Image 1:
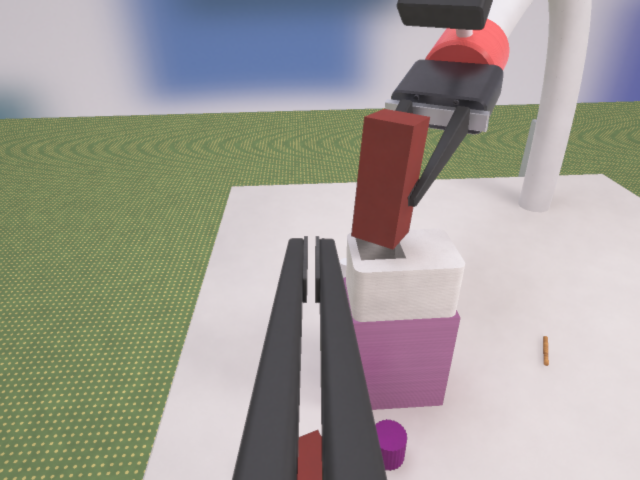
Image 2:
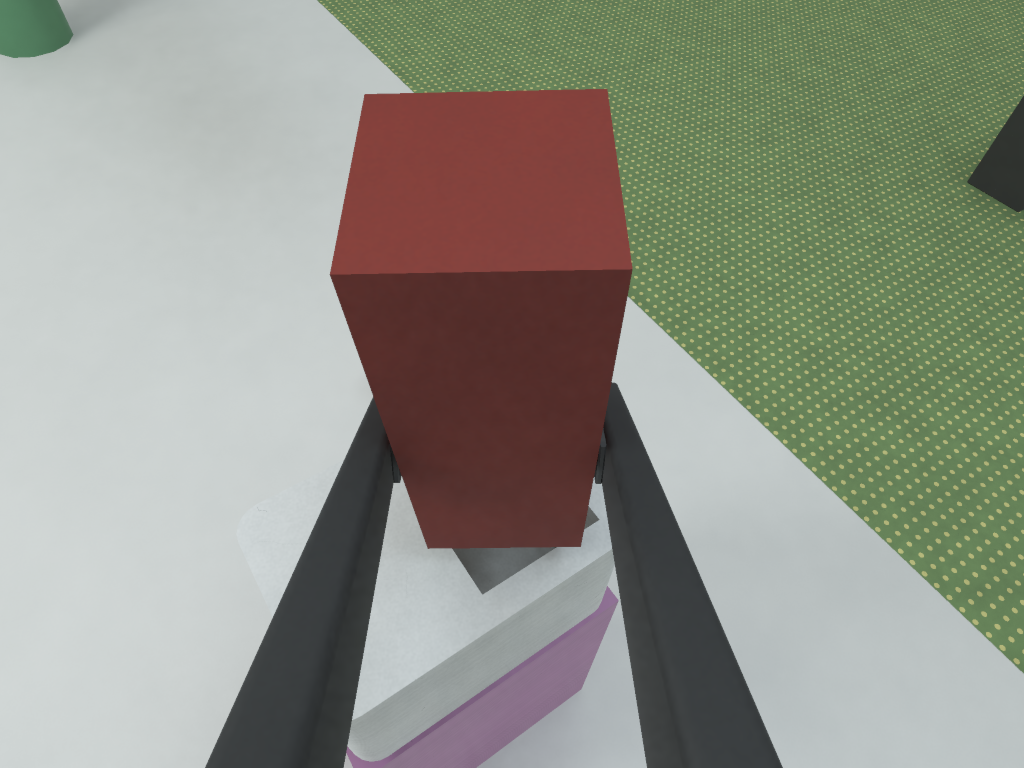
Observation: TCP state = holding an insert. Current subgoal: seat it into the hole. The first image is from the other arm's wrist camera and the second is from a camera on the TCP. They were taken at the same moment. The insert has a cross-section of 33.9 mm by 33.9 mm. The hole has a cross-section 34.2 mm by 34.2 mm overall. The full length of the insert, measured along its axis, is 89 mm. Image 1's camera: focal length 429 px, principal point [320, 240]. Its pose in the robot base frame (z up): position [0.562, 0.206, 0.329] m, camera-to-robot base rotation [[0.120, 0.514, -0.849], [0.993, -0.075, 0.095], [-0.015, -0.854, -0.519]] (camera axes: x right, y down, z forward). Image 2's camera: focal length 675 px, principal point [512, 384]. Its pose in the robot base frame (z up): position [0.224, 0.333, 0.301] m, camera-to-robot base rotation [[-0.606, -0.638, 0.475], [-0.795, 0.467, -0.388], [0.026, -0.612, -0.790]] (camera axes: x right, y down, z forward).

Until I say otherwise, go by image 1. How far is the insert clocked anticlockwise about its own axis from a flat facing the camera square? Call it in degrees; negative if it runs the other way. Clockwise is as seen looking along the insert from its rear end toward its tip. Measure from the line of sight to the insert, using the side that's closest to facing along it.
-19.1

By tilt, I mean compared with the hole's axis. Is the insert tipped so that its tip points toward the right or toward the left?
Its tip points toward the left.

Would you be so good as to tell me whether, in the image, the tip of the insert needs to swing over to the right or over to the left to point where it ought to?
It needs to swing 4.0° over to the right.

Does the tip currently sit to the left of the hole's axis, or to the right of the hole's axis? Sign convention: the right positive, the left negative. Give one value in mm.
0.0

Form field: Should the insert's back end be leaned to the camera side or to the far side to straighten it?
The back end should be leaned 3.1° to the camera side.

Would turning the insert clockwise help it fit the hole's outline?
No.

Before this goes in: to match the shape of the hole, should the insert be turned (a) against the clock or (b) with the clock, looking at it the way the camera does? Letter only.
a

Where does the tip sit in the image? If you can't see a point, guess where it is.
[380, 234]

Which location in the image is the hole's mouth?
[379, 247]

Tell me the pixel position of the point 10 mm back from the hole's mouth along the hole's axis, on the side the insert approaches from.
[380, 236]

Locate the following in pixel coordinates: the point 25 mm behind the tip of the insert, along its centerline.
[384, 204]

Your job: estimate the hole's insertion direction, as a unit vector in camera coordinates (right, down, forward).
[0.01, 0.85, 0.52]

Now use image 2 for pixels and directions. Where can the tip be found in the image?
[504, 478]

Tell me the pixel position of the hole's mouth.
[503, 501]

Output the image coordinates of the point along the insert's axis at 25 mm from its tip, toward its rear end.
[500, 424]

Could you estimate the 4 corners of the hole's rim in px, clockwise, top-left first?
[409, 484], [521, 423], [599, 519], [482, 594]

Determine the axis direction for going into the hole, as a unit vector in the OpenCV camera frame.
[-0.03, 0.61, 0.79]

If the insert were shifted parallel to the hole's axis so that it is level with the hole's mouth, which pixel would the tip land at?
[503, 501]

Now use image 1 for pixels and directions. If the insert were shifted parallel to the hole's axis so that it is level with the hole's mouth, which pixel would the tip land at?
[379, 247]

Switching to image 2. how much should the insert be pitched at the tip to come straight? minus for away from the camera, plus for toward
+4.4°

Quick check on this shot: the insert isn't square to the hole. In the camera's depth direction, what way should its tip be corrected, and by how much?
Toward the camera, 4.4°
